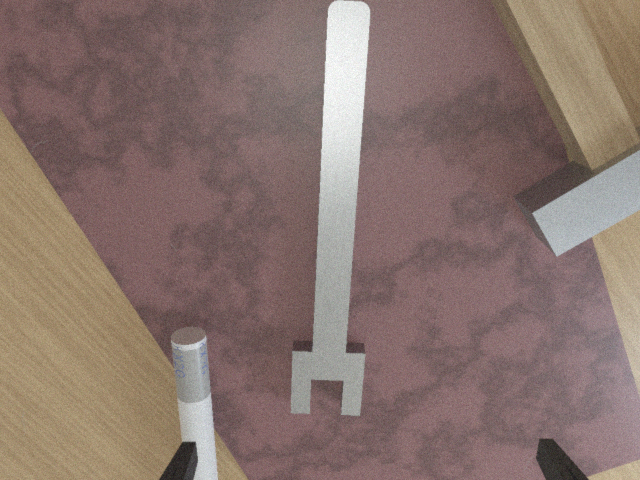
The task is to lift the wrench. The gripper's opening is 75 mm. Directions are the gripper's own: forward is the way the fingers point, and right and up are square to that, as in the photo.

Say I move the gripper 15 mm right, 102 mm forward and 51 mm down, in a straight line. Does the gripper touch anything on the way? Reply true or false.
false
